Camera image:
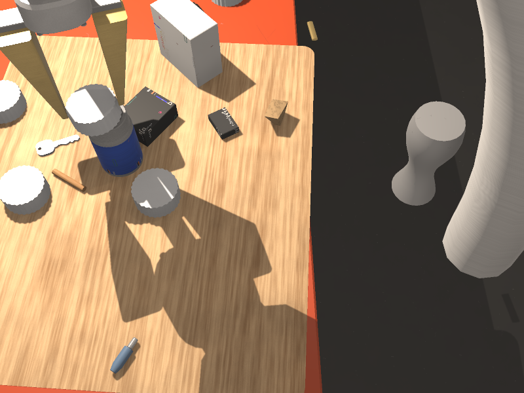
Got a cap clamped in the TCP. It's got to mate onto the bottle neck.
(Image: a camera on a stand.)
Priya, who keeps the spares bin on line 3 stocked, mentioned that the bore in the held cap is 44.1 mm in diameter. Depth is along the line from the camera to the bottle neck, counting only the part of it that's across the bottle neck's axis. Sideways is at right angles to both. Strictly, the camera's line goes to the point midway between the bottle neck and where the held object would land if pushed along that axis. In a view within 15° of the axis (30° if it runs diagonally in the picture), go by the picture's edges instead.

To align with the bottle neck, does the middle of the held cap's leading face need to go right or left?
Right

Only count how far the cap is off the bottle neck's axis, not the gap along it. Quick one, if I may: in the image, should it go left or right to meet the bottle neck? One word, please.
right

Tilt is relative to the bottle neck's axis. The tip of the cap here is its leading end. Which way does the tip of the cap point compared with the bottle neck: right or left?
Right

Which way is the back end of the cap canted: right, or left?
It's canted left.
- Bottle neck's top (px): [105, 115]
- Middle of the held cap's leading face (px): [97, 116]
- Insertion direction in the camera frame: [0.01, 0.51, 0.86]
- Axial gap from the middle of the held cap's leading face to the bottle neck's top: 1.9 mm
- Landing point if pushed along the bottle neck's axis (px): [97, 117]
